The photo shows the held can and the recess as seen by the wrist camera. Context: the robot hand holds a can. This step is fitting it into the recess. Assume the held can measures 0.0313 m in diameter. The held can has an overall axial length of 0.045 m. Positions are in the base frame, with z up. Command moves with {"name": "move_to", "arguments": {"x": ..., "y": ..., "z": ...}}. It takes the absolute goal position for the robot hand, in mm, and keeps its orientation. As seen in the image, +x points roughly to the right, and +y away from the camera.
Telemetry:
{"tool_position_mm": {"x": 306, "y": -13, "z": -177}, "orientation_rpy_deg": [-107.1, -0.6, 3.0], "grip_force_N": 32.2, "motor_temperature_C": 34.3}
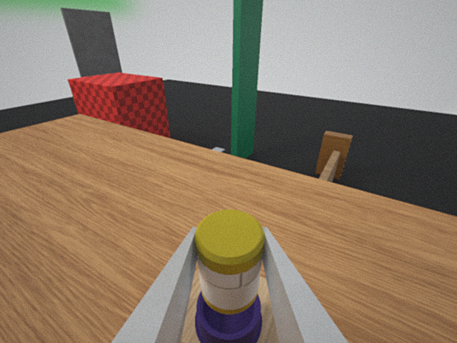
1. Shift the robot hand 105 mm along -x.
{"name": "move_to", "arguments": {"x": 201, "y": -13, "z": -177}}
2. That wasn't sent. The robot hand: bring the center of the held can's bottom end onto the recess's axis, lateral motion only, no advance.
{"name": "move_to", "arguments": {"x": 305, "y": -7, "z": -177}}
